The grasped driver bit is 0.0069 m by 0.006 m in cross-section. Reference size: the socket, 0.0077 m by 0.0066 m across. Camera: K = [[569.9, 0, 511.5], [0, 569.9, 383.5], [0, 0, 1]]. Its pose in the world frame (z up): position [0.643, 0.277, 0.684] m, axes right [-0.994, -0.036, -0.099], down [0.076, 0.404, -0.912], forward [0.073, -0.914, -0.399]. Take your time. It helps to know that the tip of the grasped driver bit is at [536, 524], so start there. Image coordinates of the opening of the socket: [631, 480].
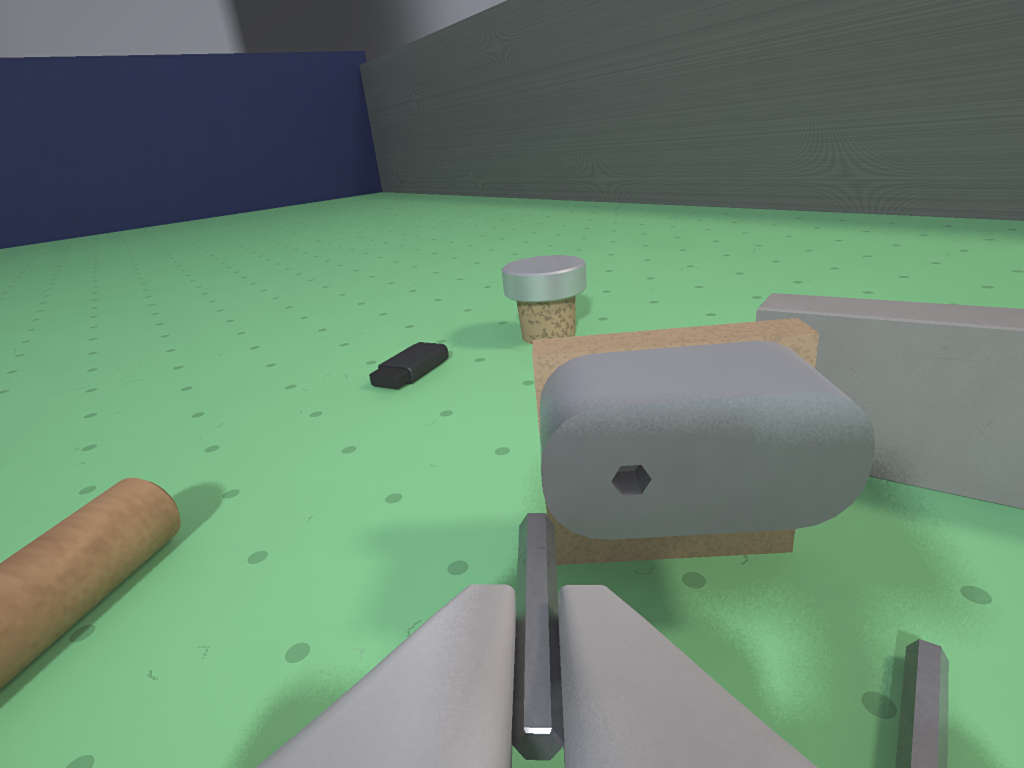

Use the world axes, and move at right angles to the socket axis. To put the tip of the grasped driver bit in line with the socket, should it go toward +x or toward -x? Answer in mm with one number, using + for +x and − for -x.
-19
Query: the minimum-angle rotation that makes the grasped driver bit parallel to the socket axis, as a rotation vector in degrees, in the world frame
[0, 0, 0]
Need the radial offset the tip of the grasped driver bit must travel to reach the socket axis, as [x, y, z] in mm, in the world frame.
[-18.7, 0.0, 8.8]
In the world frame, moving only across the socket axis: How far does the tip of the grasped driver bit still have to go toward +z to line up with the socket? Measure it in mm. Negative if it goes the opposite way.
9
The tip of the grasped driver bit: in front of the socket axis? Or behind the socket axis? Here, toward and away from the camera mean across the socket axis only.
Behind
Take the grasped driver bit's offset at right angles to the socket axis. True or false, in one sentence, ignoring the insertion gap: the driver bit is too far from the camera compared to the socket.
True, it is too far from the camera.
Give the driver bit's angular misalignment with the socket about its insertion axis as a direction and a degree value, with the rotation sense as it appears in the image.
clockwise 4.1 deg
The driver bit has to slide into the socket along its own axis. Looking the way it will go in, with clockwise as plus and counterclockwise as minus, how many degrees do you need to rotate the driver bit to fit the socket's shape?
-4.1°
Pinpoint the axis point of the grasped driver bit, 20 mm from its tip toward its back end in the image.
[537, 600]
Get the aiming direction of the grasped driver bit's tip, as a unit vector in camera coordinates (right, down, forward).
[0.04, -0.40, 0.91]
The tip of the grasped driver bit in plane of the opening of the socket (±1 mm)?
Yes
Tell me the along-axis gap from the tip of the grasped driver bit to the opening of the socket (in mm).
0
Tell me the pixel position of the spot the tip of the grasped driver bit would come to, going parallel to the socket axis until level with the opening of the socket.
[536, 523]
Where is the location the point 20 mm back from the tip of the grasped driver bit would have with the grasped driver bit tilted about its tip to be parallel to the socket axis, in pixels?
[537, 600]
